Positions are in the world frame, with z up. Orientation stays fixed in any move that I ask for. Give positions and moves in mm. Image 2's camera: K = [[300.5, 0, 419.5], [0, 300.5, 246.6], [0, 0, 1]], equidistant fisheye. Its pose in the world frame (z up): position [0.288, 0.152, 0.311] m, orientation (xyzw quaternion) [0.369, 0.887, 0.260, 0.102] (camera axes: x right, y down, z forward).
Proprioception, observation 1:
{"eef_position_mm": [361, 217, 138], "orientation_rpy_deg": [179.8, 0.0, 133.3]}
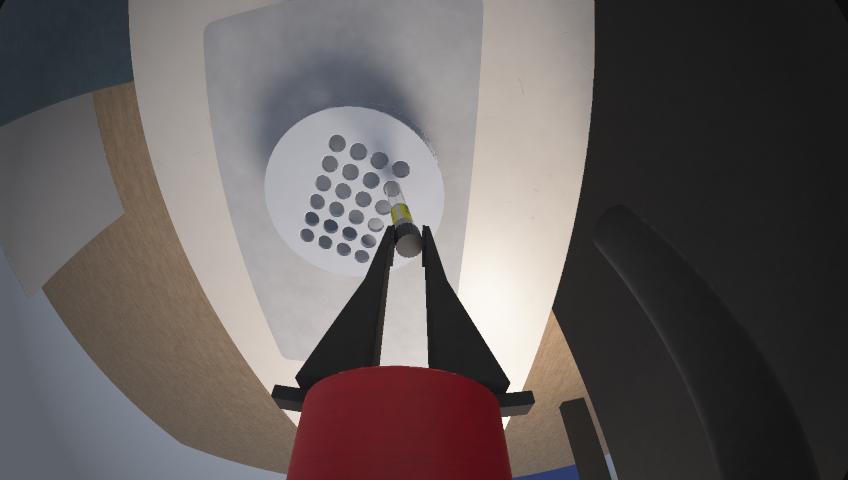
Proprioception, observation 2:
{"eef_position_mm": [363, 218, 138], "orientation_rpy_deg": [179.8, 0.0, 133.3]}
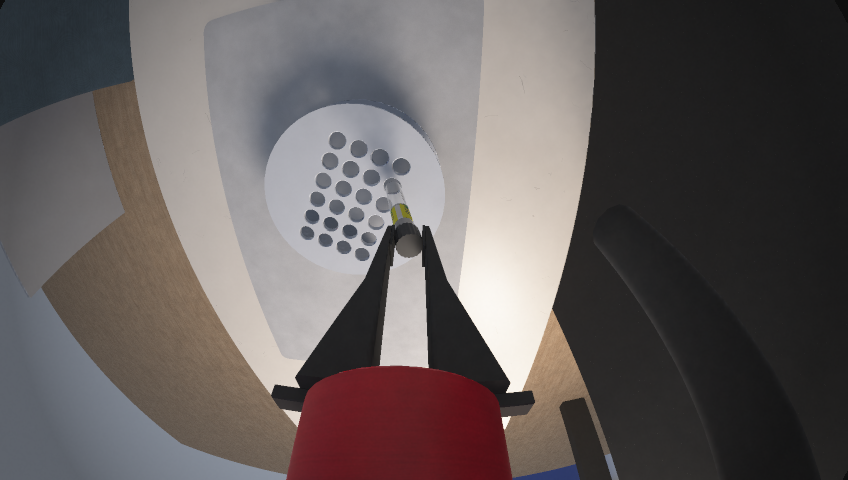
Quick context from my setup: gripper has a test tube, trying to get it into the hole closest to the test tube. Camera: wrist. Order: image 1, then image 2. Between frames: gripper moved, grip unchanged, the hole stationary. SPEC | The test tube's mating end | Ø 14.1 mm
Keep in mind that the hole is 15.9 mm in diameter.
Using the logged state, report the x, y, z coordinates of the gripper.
[363, 218, 138]
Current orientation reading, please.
[179.8, 0.0, 133.3]
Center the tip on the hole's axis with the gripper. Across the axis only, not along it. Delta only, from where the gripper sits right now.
[2, 0, 0]
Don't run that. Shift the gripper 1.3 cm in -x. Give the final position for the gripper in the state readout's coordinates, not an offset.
[350, 218, 138]
